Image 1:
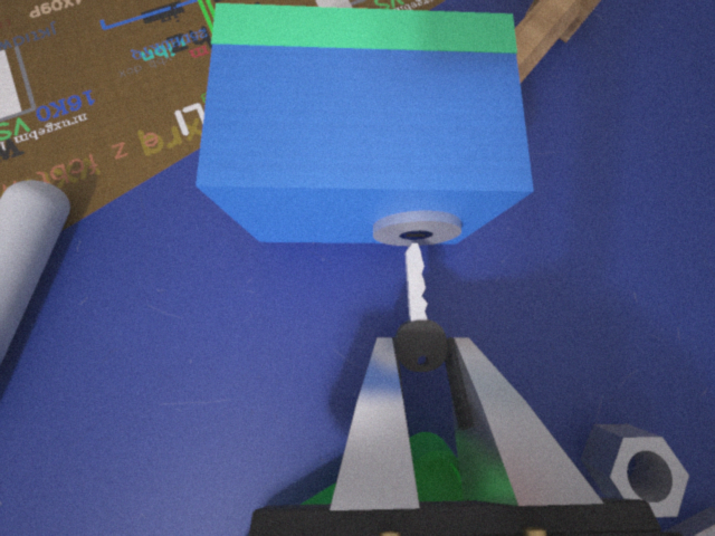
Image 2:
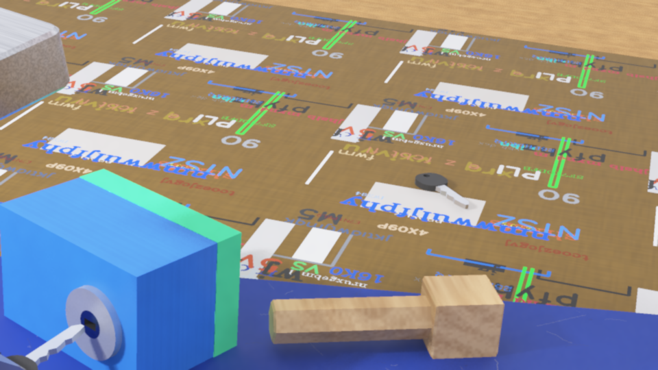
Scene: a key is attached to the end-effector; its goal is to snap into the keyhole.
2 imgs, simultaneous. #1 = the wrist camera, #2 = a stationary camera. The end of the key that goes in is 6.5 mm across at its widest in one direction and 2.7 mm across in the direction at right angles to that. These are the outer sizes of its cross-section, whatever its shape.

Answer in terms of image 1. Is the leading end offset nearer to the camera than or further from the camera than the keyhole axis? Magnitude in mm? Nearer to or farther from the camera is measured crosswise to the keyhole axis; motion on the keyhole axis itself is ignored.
Further, 0.4 mm

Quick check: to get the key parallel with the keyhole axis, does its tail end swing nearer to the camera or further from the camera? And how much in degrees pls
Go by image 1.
Nearer, 8.6 degrees

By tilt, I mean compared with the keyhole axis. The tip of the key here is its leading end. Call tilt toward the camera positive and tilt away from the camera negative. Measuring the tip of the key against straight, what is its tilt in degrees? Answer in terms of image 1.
+8.6°

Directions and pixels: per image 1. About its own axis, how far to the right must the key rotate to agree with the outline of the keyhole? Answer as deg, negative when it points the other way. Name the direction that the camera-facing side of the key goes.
-0.5

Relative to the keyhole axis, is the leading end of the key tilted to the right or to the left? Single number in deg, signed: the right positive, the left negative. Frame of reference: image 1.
-1.6

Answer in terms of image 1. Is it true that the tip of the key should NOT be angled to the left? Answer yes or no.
yes
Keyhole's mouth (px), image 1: x=415, y=235
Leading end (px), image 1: x=413, y=243
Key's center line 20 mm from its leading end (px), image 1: x=417, y=298
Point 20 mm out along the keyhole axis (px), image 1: x=418, y=289
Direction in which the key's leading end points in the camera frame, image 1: [-0.06, -1.00, 0.05]
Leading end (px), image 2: x=82, y=327
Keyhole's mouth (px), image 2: x=90, y=324
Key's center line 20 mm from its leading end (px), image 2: x=45, y=352
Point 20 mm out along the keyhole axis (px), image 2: x=50, y=342
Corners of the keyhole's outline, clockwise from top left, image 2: x=84, y=317, x=95, y=324, x=95, y=331, x=84, y=324
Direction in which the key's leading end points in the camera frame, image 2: [0.60, -0.41, 0.69]
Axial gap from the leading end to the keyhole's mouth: 3.2 mm
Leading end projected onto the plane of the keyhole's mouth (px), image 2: x=88, y=325
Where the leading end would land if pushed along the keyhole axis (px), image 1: x=413, y=235

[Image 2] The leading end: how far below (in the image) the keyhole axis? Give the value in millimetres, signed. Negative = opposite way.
0.0

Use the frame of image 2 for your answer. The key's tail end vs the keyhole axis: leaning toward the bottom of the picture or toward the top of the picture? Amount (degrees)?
Down, 8.5 degrees

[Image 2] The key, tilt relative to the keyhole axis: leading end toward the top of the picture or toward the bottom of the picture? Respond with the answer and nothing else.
Up
